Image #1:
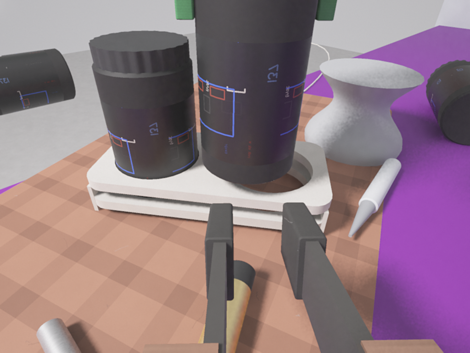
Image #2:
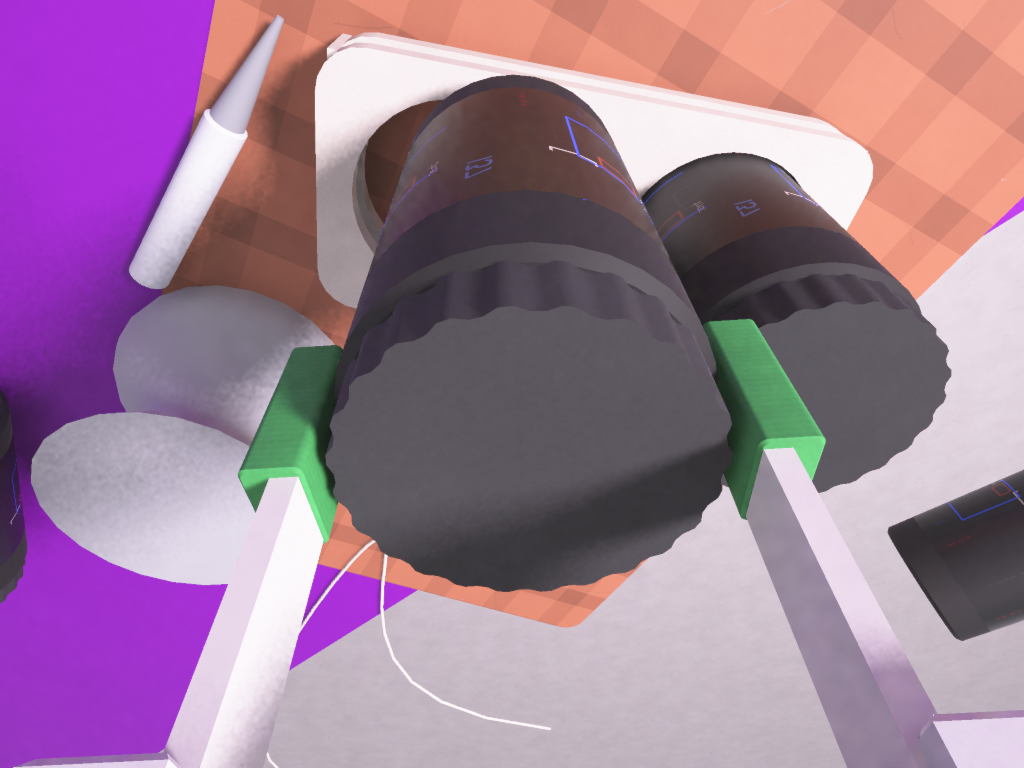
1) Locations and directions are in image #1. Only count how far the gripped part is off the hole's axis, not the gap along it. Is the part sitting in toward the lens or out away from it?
in
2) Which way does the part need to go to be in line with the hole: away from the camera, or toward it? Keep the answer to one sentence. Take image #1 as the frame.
It needs to go away from the camera.
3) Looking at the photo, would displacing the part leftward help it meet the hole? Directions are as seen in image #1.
No
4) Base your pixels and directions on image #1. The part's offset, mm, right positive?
-17.2 mm
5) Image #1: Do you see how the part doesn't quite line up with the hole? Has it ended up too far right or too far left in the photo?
It's ended up too far left.
